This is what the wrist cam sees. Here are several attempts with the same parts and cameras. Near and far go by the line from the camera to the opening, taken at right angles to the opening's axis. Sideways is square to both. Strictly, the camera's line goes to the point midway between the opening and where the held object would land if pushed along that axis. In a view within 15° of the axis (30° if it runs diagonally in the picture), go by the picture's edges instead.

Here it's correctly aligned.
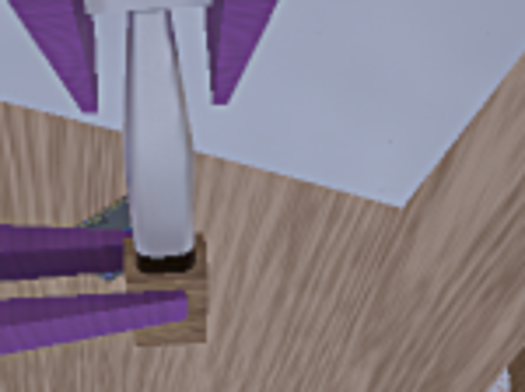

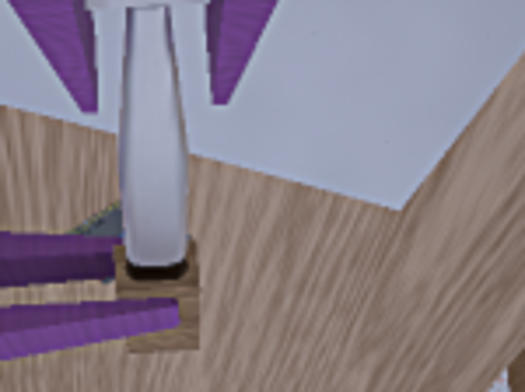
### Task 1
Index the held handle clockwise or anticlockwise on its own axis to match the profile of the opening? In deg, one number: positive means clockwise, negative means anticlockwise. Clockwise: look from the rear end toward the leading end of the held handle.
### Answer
0
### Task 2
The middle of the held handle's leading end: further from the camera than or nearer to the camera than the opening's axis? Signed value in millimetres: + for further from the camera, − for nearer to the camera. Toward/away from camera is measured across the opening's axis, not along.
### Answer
0
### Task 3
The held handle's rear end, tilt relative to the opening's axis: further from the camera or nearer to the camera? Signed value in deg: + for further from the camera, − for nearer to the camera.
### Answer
+2
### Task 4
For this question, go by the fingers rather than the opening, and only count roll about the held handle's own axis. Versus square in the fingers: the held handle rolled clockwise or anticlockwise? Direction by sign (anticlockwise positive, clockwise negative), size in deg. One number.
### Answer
0
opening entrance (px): [156, 265]
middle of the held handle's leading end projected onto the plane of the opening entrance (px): [157, 265]
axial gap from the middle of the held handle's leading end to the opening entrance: 4 mm

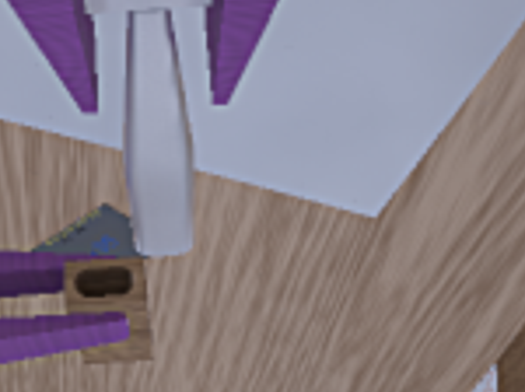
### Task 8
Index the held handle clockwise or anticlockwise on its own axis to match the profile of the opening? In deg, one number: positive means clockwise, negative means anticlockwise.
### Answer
0
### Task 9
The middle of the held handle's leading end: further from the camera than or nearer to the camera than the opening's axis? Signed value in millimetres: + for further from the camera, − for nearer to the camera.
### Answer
0
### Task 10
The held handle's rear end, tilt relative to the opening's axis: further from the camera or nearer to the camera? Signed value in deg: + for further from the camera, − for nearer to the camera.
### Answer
0
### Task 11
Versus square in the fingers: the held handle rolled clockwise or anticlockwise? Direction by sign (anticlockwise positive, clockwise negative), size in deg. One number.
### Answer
0
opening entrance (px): [104, 281]
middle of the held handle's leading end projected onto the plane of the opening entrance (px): [166, 271]
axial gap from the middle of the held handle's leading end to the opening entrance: 14 mm

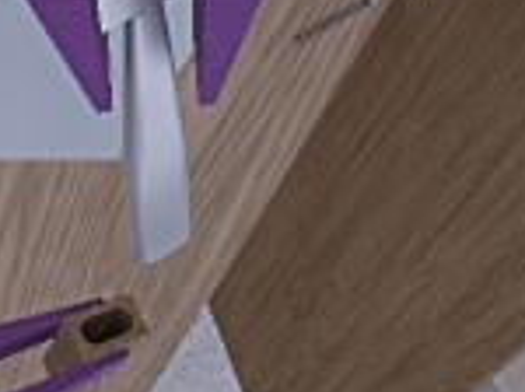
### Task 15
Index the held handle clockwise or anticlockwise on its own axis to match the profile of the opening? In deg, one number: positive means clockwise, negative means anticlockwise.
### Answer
+6
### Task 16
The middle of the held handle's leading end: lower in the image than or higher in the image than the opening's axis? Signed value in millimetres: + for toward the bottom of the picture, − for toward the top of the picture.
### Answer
-8
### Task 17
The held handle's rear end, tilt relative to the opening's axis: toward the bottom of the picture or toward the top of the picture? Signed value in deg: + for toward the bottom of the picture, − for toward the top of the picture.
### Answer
-3
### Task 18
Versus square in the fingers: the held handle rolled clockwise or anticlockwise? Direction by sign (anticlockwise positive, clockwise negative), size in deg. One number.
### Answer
+29
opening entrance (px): [107, 325]
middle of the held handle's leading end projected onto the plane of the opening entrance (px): [128, 296]
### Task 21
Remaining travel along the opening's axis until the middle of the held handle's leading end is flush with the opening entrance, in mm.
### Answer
Can't tell exactly at this size: roughly 28 to 55 mm. A closer look would help.

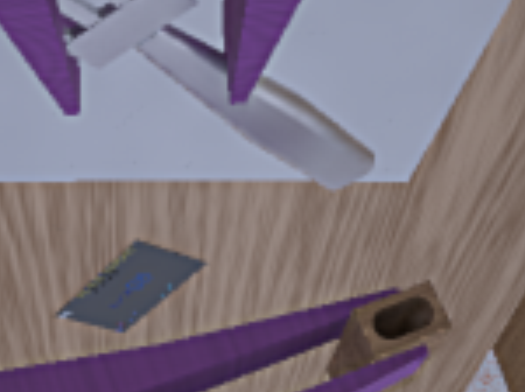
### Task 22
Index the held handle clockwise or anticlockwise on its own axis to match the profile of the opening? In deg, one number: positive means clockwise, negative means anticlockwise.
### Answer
-1
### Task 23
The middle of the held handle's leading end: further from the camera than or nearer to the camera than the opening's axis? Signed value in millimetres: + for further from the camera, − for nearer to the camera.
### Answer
+25
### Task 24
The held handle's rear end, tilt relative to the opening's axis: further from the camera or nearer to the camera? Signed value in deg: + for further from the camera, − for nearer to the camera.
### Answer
-24
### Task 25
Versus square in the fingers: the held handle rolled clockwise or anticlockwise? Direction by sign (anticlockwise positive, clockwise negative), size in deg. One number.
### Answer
+18
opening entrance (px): [403, 318]
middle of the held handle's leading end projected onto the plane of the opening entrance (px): [350, 184]
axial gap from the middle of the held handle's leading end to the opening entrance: 6 mm

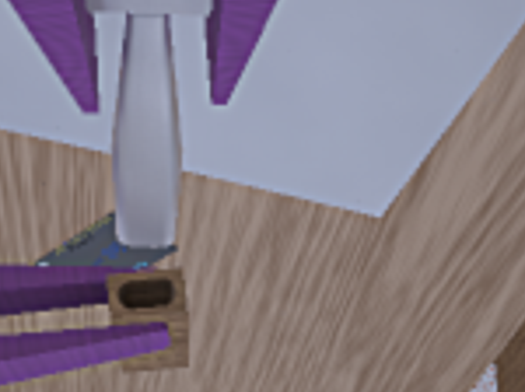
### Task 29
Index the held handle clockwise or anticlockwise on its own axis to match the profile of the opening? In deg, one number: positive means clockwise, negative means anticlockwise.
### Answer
-7
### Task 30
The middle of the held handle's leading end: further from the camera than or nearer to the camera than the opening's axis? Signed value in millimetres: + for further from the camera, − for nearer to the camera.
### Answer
+5
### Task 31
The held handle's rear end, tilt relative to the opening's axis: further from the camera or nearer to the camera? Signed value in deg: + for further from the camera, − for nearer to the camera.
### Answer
-2
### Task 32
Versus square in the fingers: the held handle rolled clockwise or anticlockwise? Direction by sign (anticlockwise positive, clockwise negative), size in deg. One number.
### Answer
-6
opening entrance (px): [146, 293]
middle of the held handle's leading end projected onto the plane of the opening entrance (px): [150, 275]
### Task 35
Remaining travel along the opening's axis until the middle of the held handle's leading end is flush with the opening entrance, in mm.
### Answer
Can't tell exactly at this size: roughly 13 to 39 mm. A closer look would help.

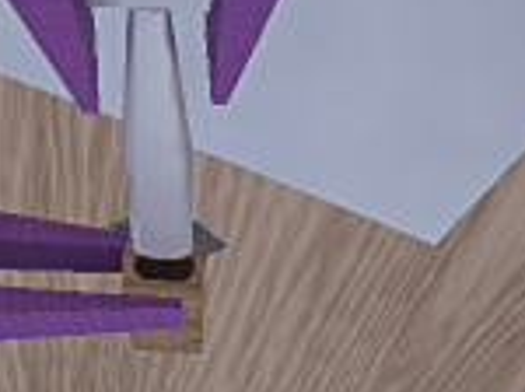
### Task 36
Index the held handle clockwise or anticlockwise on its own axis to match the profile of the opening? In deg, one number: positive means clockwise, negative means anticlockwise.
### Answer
0
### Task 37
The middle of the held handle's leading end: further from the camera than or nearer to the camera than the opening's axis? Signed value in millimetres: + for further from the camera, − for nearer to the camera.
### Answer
0
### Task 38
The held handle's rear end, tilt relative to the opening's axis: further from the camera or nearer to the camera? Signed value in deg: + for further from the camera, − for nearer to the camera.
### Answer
0
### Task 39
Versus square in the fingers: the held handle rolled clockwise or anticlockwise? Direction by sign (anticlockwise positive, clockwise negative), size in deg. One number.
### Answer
-7
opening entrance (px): [164, 266]
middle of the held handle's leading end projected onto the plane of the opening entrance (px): [164, 266]
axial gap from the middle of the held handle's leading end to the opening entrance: 9 mm
